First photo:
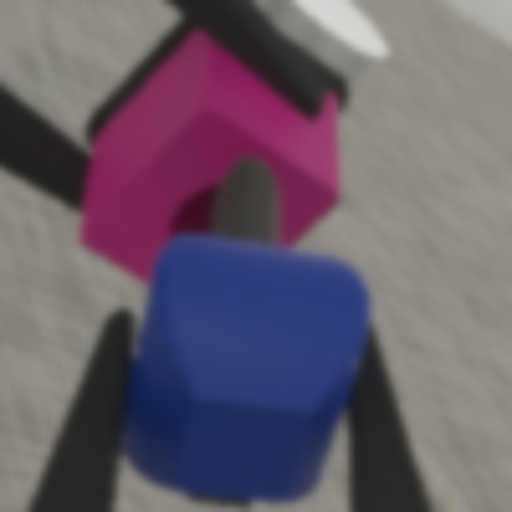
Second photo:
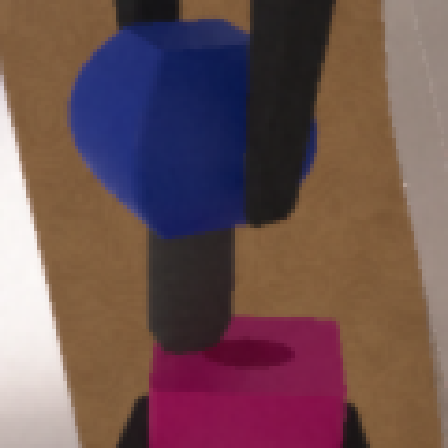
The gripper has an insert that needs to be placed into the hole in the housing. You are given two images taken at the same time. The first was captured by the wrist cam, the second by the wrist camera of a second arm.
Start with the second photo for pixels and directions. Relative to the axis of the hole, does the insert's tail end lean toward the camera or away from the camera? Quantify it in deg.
Away, 1 degree
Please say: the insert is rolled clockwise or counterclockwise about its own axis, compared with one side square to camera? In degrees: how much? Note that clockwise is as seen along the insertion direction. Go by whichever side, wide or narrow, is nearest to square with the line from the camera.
Counterclockwise, 26 degrees
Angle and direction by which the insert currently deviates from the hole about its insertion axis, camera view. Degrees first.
28° counterclockwise
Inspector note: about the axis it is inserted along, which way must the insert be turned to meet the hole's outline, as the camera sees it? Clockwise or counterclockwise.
clockwise
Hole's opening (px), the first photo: (209, 219)
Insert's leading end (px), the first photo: (246, 185)
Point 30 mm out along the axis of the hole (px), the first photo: (196, 406)
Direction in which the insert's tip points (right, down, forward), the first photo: [-0.06, -0.60, 0.80]
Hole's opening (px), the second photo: (248, 352)
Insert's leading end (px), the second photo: (191, 342)
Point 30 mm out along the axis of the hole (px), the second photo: (256, 137)
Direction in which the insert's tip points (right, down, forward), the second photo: [-0.07, 0.88, 0.47]
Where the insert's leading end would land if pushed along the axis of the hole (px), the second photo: (191, 353)
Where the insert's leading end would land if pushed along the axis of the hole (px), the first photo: (246, 177)
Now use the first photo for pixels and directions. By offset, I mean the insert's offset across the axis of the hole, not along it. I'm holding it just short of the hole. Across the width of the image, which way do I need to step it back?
To the left.
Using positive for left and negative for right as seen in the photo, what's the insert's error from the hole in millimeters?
-4.0 mm
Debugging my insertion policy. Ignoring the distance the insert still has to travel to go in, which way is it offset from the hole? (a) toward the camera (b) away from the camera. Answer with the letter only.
a
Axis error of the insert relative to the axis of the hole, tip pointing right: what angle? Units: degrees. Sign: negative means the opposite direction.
-1
